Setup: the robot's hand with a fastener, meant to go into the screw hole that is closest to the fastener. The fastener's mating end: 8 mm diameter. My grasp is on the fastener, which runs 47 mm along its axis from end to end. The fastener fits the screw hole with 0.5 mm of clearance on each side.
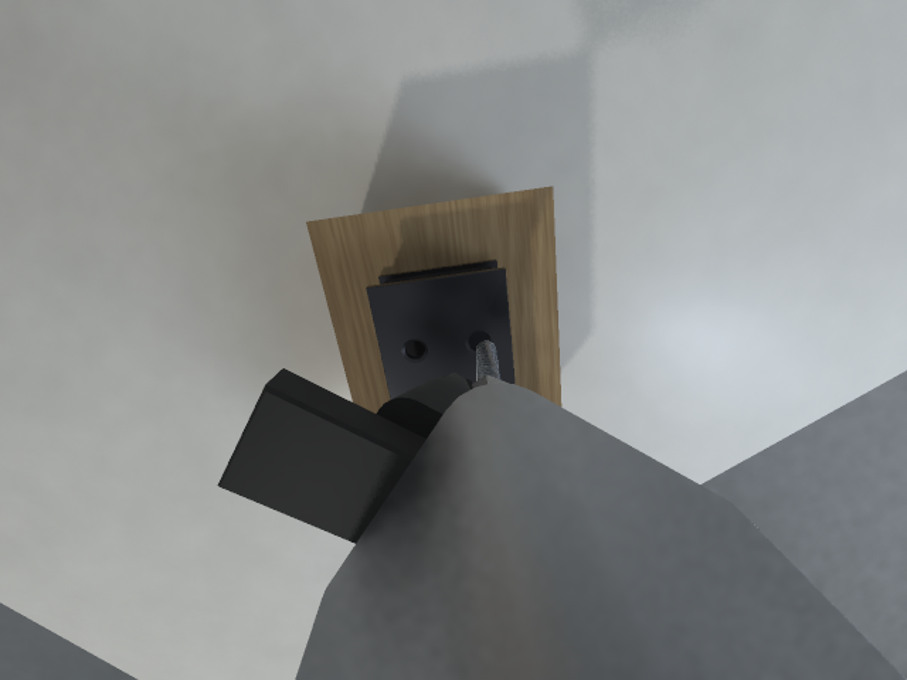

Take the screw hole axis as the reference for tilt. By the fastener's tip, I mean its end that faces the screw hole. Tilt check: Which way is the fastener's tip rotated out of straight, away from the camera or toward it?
The tip is rotated 1.8° away from the camera.

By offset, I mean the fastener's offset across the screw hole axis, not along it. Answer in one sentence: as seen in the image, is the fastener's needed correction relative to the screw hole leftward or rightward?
Its needed correction is leftward.

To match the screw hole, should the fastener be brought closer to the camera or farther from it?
Farther

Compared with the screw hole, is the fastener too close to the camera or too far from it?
Too close

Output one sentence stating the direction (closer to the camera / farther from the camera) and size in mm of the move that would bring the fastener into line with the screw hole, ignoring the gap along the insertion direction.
Move it 2 mm farther from the camera.

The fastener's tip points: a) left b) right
b

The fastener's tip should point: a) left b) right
a
